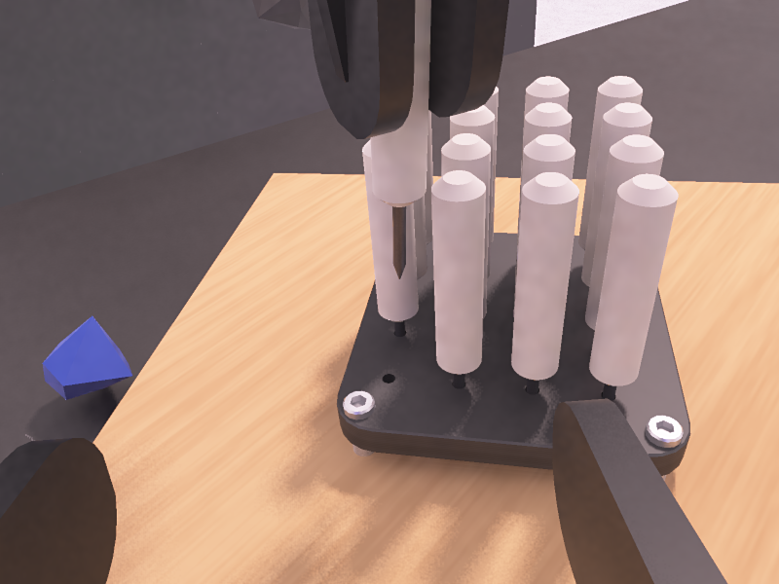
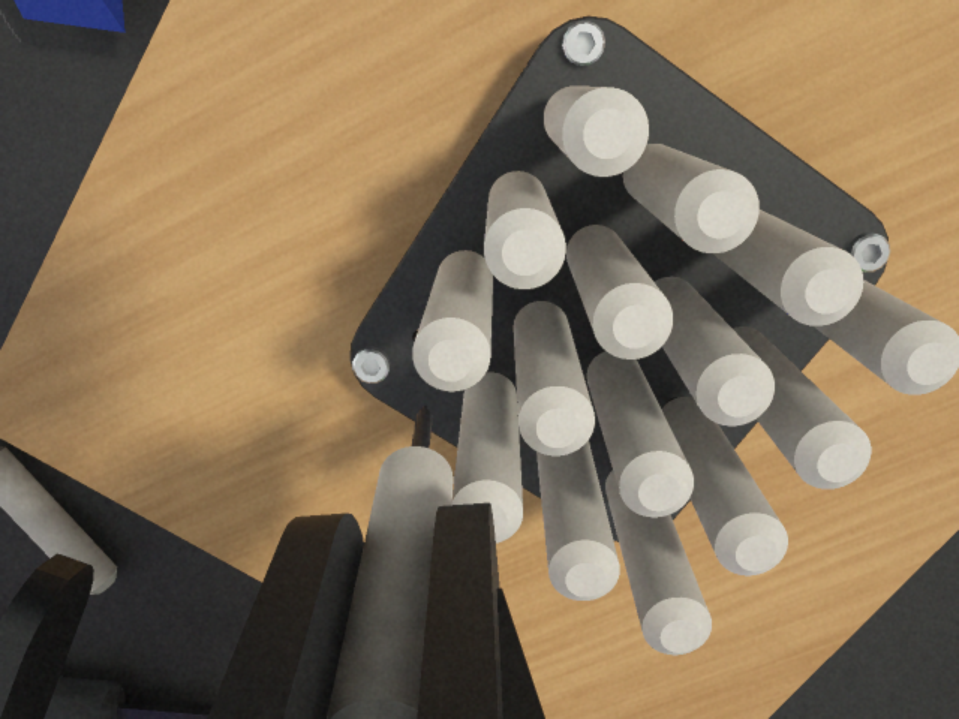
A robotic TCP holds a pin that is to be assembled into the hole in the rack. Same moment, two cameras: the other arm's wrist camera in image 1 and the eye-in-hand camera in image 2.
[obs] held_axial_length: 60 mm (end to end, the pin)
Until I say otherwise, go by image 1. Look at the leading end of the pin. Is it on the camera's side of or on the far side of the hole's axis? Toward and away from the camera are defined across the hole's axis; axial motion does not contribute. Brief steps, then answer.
Image 1: leading end at (399, 278), hole at (388, 378)
Image 2: leading end at (425, 406), hole at (420, 337)
Let g be the gap along the axis, d the offset away from image 1's camera, and s the offset to the right in image 1
s ≈ 3.8 mm
In image 1 it looks 18.3 mm out along the axis: 0.71 g + 0.7 d - 0.01 s = 18.3
In image 2 it looks 9.3 mm out along the axis: 0.32 g - 0.95 d + 0.05 s = 9.3
Solving: g = 26.5 mm, d = -0.7 mm
Answer: Camera's side
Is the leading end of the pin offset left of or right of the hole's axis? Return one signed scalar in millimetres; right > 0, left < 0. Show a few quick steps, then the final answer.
Leading end at (399, 278), hole at (388, 378)
Gap along the axis ≈ 26.5 mm
Pushed straight in, it lands at (406, 379)
Its miss has a component of 17.9 px right
Scale that way ≈ 4.71 px/mm
Offset = 17.9 / 4.71 = 3.8 mm
Answer: 3.8
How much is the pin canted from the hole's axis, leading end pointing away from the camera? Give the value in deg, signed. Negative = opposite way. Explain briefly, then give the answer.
If it were straight, the pin would be seen about 54° from end-on
It's seen about 51° from end-on
Its rear end leans 54 - 51 = 3° towards the camera, so its leading end points away from the camera
Answer: 3
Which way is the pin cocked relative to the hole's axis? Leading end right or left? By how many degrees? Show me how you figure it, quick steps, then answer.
Leading end at (399, 278)
30 mm back along its center line: (399, 131)
If it were straight, that would be at (388, 127)
The difference has a component of 9.5 px right
At about 6.3 px/mm, that's 9.5 / 6.3 = 1.5 mm
Its rear end leans asin(1.5 / 30) = 3° that way, so its leading end points left
Answer: 3 degrees left
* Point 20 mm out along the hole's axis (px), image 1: (381, 304)
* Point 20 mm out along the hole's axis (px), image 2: (407, 377)
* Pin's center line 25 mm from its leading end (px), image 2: (412, 503)
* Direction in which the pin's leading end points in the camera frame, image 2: [0.00, -0.40, 0.92]
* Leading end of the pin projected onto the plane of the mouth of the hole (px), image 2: (439, 348)
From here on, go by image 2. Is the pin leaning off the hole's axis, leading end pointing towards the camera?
Yes
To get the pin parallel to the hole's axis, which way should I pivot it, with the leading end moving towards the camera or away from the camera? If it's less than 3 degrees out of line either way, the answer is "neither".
Away
